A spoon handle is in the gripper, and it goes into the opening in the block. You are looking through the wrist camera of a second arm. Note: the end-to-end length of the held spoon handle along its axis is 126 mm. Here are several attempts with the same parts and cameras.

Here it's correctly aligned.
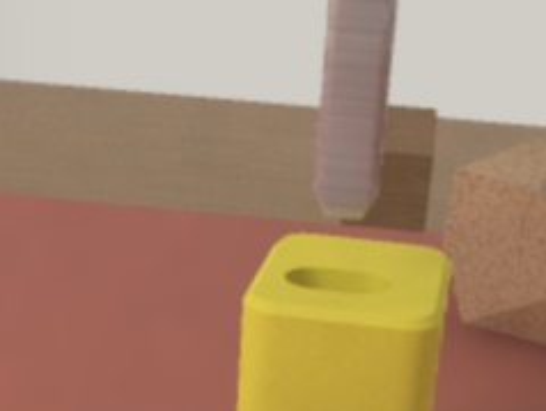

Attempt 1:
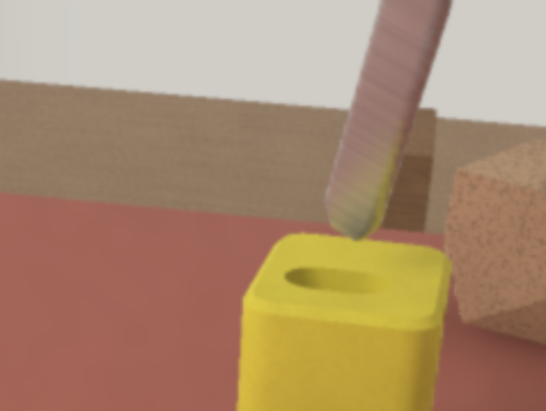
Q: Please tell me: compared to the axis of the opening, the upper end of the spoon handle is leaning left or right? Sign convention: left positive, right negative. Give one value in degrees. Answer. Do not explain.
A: -9
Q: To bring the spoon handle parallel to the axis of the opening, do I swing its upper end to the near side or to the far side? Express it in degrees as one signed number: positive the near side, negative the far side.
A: -22
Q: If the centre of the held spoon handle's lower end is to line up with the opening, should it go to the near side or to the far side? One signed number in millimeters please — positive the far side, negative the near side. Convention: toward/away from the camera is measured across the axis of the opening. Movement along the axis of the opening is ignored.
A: -5.4
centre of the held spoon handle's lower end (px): (347, 230)
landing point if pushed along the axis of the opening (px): (343, 270)
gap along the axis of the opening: 6.9 mm

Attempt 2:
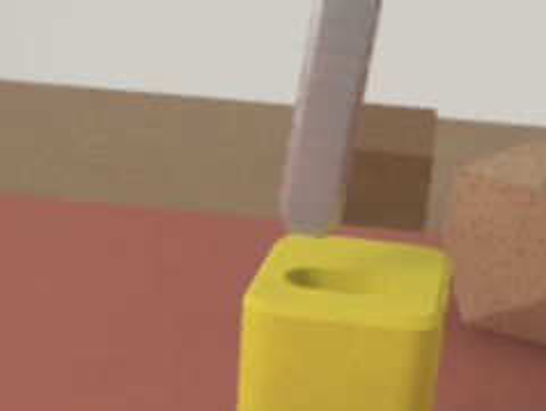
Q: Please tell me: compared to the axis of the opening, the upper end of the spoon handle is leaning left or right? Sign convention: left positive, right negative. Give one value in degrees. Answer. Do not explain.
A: -6
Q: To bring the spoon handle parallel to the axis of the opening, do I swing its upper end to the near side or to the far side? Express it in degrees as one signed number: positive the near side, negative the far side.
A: 5
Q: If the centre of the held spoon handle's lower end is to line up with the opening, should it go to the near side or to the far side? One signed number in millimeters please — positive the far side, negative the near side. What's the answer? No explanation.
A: -1.1
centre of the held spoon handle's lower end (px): (305, 234)
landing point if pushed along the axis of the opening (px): (302, 275)
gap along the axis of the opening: 7.1 mm

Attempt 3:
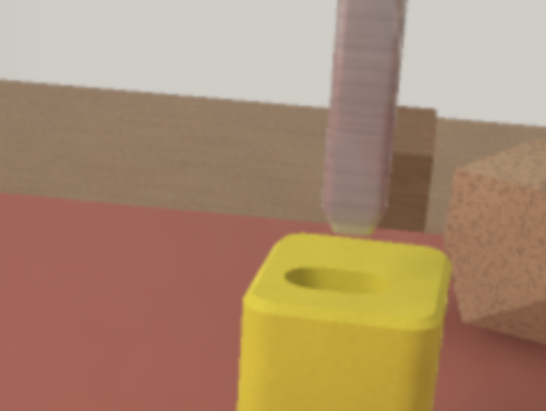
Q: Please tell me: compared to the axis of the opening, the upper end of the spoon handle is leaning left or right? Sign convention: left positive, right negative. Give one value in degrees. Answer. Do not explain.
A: 0
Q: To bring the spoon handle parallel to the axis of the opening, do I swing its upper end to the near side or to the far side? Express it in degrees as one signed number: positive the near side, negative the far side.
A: 0
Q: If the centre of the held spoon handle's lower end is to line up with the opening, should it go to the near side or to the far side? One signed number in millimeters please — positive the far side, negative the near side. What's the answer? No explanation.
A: 0.9
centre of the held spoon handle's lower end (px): (351, 232)
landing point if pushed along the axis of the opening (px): (347, 282)
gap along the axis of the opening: 8.6 mm

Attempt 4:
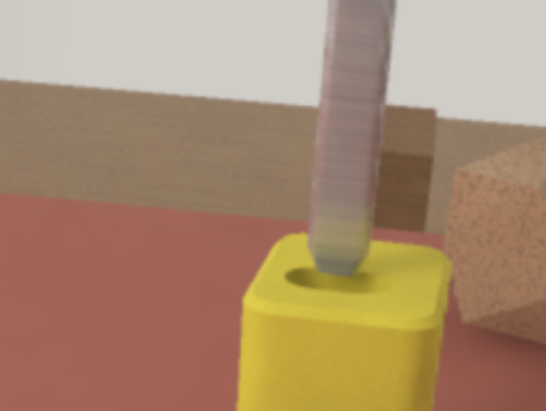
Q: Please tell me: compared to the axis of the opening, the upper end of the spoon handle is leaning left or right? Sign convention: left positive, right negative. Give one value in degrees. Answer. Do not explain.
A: 0
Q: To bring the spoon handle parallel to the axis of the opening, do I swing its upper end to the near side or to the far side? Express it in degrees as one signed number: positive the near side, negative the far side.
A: 0
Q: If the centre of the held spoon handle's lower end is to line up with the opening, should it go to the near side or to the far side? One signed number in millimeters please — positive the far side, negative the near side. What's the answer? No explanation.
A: -3.6
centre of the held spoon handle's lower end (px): (335, 272)
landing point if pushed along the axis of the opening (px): (335, 273)
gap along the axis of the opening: 0.2 mm

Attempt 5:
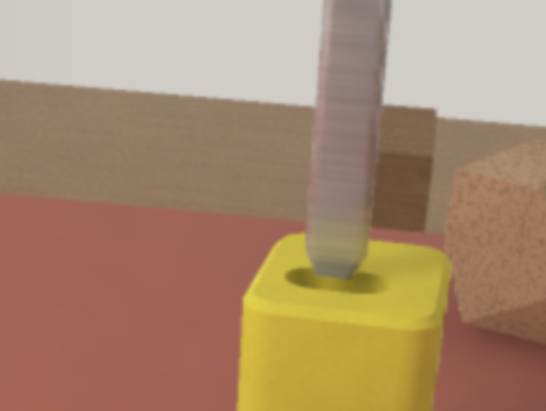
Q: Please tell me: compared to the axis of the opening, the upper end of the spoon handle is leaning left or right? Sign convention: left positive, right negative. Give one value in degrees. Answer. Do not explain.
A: 0
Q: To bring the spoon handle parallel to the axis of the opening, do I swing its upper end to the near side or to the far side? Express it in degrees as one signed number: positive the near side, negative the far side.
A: 0
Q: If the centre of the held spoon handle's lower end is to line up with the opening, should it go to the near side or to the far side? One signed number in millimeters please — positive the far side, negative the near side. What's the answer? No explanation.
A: -2.1
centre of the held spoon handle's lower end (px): (334, 275)
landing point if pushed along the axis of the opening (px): (333, 276)
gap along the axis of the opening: 0.2 mm
